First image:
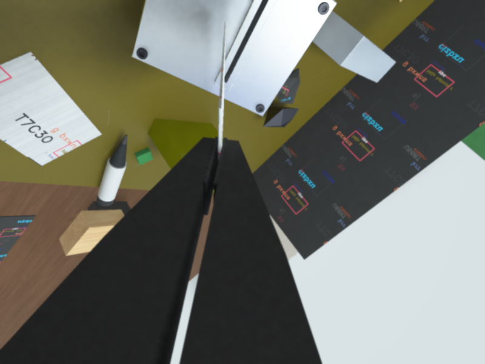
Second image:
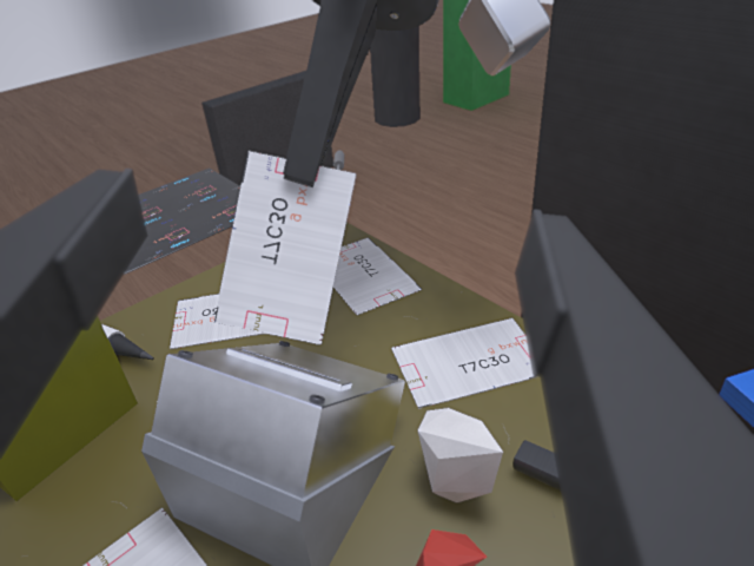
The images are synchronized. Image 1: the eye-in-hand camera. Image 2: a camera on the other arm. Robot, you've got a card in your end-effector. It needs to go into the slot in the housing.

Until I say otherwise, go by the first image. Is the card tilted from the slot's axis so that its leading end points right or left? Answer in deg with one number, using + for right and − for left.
1.1
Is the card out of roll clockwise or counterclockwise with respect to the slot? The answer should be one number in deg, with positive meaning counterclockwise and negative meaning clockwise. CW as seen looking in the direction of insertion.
23.7
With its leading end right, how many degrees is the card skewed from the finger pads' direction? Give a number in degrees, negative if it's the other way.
-5.7
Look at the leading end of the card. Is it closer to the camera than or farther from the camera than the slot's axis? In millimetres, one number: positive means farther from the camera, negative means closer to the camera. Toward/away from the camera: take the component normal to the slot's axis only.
13
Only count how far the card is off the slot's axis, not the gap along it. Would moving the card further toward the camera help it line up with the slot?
Yes
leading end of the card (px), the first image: (223, 72)
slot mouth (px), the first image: (244, 41)
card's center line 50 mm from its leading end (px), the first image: (221, 119)
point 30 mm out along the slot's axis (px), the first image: (247, 62)
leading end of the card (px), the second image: (267, 333)
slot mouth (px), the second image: (288, 364)
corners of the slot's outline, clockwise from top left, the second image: (239, 349), (242, 349), (340, 380), (337, 381)
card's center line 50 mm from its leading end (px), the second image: (287, 234)
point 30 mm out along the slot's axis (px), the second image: (300, 303)
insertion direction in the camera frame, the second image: [-0.21, 0.98, 0.05]
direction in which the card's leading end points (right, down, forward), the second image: [-0.20, 0.98, 0.03]
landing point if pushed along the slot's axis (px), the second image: (263, 354)
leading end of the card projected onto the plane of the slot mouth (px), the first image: (223, 64)
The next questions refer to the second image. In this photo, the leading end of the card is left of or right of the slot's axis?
left
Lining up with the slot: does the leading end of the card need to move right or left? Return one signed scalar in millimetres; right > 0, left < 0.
13
